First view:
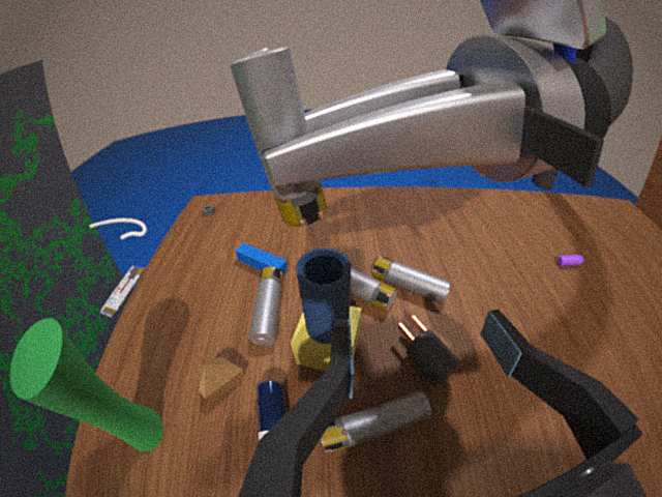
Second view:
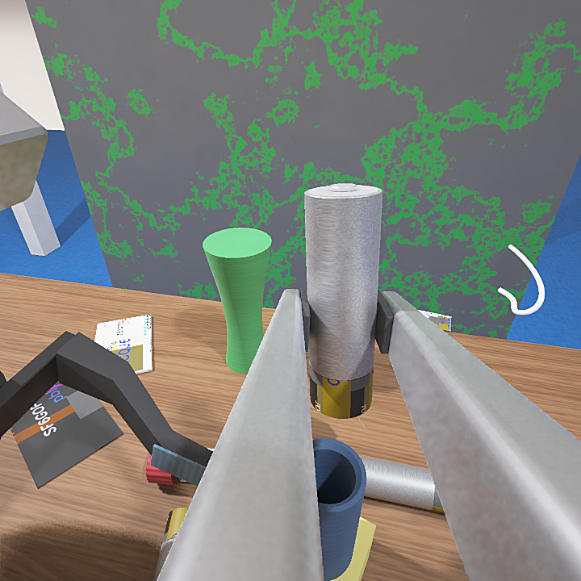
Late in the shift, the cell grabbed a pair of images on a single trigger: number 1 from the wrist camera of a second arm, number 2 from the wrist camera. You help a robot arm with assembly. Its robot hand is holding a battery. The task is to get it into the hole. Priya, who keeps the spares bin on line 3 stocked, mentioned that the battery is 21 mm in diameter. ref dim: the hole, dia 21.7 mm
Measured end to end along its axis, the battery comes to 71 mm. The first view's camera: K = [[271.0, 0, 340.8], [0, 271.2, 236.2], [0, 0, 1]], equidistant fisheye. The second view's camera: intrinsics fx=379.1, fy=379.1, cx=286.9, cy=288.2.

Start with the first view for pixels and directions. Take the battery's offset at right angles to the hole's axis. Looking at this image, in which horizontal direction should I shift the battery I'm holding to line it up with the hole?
To the right.

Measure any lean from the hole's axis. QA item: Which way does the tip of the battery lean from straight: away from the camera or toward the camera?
The tip leans 4° away from the camera.

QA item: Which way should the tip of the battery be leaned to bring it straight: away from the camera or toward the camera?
The tip should be leaned 4° toward the camera.

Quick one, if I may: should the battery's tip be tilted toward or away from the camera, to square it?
Toward

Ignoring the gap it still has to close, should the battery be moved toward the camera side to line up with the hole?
Yes

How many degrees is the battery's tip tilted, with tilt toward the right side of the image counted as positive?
10°

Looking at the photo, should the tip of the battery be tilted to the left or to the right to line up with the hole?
To the left.

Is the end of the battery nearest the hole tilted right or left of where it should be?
right
